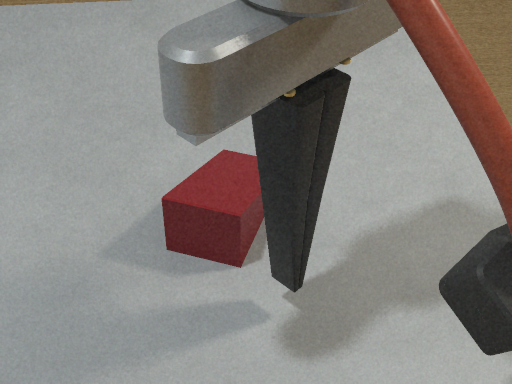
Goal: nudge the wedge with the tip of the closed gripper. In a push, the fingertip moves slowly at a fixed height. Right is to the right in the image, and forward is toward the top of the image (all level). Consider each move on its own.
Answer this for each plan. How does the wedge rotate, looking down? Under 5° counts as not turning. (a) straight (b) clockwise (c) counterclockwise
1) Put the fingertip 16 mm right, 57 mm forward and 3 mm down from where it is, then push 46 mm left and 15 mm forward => c
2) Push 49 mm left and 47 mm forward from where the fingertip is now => b
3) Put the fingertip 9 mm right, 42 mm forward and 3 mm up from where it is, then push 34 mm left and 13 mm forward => b
